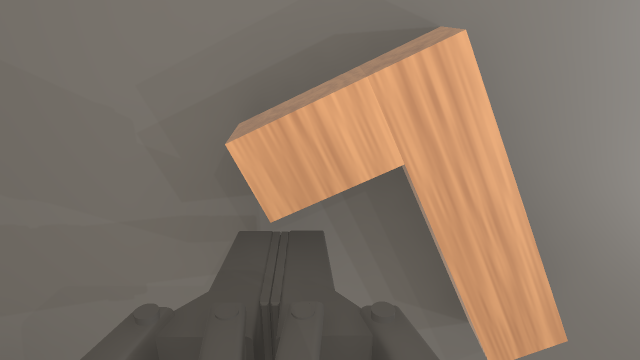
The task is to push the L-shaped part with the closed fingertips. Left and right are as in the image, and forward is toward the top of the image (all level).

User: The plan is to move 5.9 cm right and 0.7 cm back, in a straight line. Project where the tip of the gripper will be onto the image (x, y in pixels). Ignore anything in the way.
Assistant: (488, 279)

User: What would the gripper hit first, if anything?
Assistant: The L-shaped part

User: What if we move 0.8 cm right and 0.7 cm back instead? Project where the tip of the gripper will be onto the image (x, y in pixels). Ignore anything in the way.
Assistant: (309, 281)
